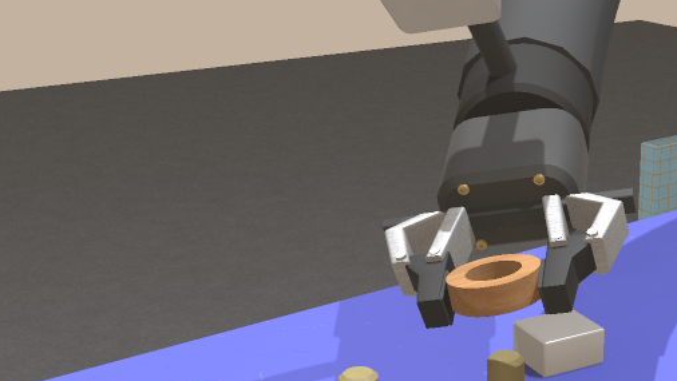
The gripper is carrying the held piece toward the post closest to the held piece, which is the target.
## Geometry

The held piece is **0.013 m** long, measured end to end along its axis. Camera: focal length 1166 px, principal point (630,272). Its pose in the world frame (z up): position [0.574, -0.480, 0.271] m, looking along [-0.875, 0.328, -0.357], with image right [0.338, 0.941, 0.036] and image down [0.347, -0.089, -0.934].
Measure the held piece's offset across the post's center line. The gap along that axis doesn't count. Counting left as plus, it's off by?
2.6 mm
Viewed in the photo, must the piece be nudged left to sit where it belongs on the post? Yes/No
No
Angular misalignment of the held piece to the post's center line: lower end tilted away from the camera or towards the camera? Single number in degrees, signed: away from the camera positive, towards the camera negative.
-3
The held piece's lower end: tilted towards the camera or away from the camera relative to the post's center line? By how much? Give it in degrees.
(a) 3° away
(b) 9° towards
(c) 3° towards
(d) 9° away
c
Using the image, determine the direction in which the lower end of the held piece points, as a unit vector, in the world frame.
[0.09, 0.17, -0.98]
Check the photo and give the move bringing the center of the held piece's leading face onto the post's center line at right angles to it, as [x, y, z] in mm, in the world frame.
[7.5, 0.8, 0.0]
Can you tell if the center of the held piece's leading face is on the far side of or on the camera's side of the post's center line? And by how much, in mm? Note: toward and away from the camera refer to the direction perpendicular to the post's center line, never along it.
far side, 7.1 mm
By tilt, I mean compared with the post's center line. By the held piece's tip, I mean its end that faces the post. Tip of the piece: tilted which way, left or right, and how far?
11° to the right
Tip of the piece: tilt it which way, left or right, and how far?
11° to the left
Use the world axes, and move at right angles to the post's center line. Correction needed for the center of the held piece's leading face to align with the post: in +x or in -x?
+x
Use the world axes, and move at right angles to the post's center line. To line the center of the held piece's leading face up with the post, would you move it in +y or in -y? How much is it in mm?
+y, 0.8 mm
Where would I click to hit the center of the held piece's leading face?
(499,298)
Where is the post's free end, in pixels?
(505,355)
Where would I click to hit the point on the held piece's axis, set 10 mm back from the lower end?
(494,276)
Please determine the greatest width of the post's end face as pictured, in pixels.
28 px
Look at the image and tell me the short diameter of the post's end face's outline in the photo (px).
12 px
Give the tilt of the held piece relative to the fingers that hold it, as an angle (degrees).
69°
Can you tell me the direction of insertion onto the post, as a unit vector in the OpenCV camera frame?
[-0.04, 0.93, 0.36]
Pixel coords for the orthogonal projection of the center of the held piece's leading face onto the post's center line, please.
(505,305)
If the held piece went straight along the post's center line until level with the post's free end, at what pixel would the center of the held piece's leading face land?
(499,348)
